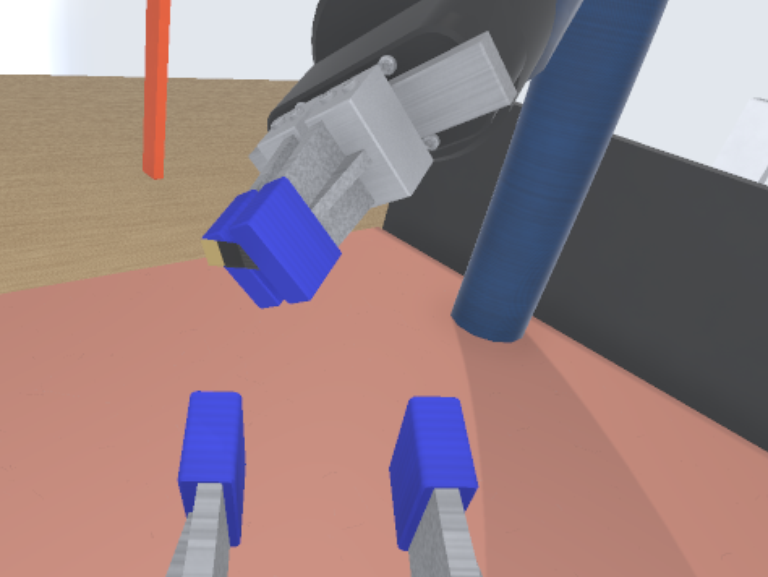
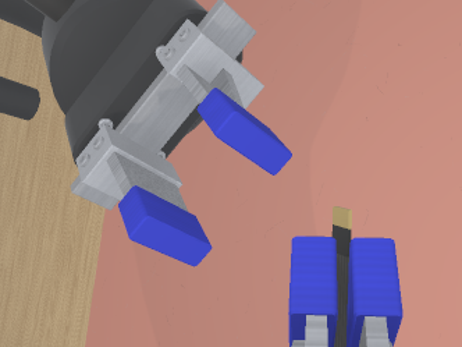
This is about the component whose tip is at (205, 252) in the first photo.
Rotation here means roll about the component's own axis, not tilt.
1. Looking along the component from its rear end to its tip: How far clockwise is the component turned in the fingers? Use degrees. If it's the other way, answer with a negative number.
25
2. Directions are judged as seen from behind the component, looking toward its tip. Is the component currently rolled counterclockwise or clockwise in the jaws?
clockwise
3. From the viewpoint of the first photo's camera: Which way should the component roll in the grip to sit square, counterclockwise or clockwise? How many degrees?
clockwise, 25°
